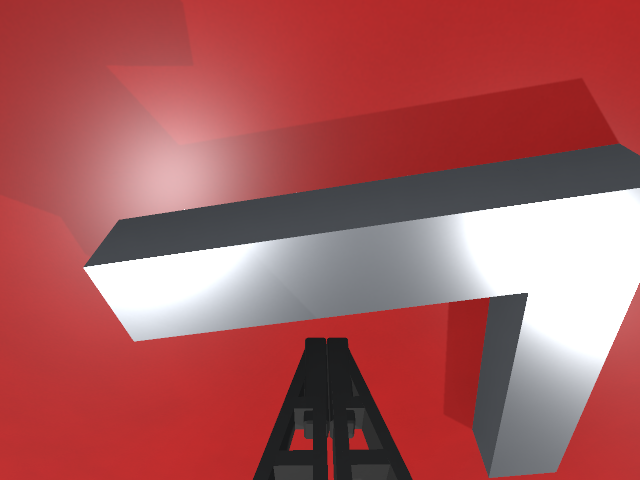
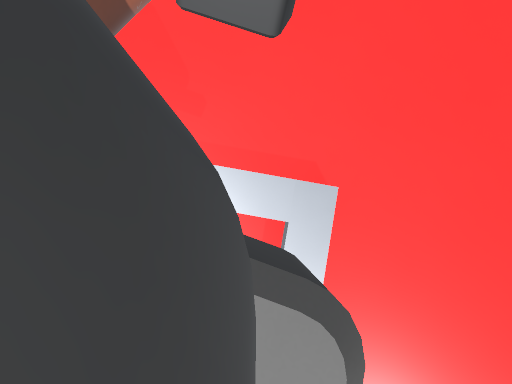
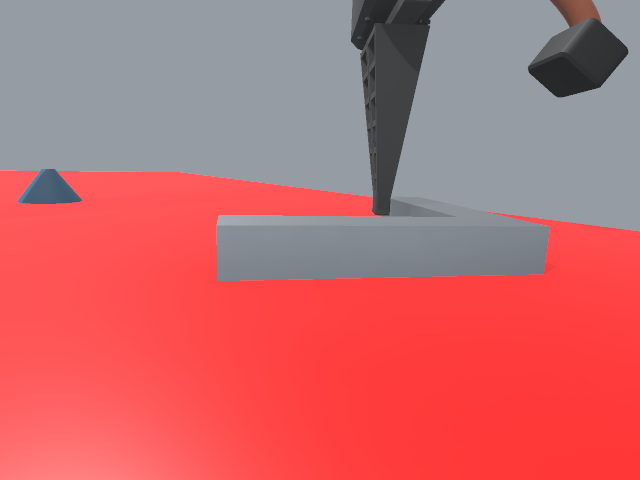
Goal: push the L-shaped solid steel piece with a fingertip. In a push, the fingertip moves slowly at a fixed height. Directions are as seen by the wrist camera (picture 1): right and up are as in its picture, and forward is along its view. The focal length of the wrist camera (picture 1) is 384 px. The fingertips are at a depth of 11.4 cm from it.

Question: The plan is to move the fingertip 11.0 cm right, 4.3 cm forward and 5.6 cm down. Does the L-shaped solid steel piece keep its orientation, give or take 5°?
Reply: No

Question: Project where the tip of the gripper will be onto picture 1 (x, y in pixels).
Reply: [592, 454]

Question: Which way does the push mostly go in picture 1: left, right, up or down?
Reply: right

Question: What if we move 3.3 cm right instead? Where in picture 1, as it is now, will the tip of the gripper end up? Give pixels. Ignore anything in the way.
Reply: [436, 345]

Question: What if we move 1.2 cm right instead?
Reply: [366, 346]

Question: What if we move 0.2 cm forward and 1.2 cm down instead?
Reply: [326, 382]
